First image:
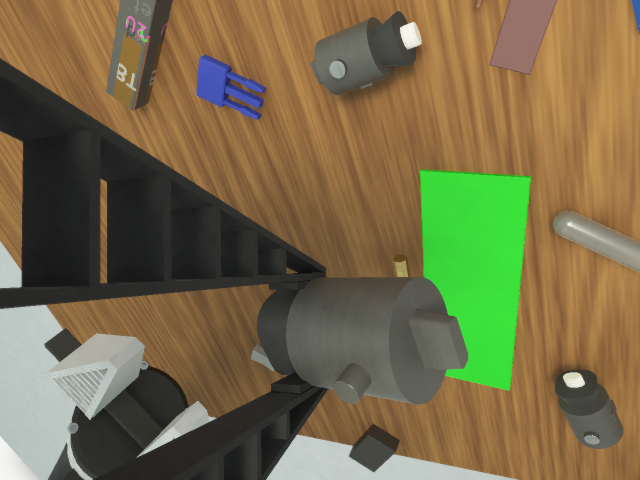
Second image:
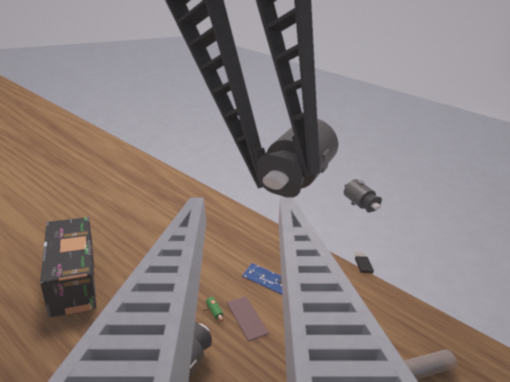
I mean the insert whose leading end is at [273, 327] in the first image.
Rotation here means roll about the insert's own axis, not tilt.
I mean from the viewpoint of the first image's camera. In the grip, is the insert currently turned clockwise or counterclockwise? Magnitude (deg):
30 degrees counterclockwise
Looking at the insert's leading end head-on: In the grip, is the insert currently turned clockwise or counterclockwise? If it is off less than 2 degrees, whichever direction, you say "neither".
Clockwise
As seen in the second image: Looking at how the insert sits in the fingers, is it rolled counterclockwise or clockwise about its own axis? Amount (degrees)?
30 degrees clockwise
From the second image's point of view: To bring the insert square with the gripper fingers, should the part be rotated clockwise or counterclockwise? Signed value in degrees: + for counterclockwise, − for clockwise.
30
